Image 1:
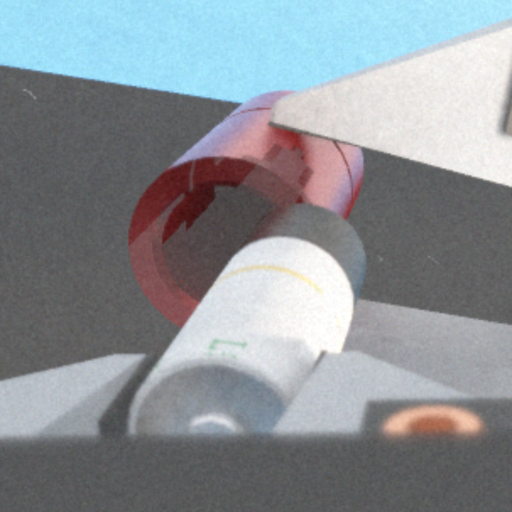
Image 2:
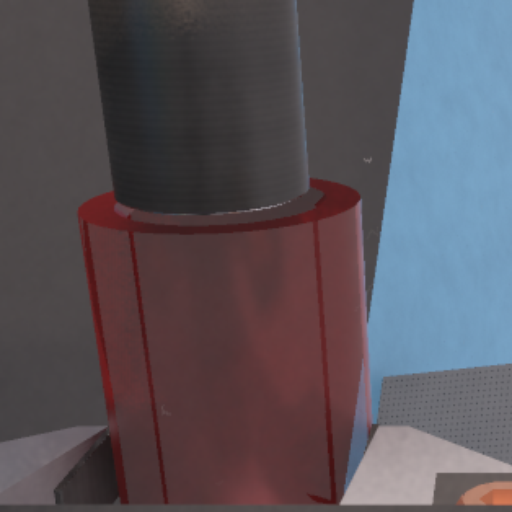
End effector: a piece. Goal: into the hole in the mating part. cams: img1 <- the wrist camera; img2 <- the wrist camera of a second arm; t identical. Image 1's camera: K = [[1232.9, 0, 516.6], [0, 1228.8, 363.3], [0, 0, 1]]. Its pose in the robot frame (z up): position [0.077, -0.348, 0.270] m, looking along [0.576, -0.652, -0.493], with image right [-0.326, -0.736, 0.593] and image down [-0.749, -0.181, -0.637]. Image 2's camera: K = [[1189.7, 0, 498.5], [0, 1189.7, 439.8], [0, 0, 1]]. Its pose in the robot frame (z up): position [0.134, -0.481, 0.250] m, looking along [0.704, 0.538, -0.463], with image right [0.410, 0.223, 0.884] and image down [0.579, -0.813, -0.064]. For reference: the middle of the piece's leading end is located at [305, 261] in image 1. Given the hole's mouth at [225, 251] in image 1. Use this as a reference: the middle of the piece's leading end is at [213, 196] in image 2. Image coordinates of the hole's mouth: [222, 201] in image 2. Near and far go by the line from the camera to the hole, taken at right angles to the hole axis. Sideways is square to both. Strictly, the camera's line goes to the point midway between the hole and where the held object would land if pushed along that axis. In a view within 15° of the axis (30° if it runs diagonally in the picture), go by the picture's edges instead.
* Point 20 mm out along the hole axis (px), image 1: [186, 304]
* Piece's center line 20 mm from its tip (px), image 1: [277, 317]
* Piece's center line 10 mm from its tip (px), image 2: [199, 57]
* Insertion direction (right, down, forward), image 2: [0.01, 0.92, 0.40]
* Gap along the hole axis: 2.5 mm
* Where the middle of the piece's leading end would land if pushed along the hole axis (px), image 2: [217, 228]
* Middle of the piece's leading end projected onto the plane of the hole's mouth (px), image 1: [308, 255]
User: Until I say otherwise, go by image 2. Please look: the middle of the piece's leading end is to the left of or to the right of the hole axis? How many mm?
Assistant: 0.6 mm left
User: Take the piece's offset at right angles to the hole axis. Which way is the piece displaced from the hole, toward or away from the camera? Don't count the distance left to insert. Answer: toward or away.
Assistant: toward
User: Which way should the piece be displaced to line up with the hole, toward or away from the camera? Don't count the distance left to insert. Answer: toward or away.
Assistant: away
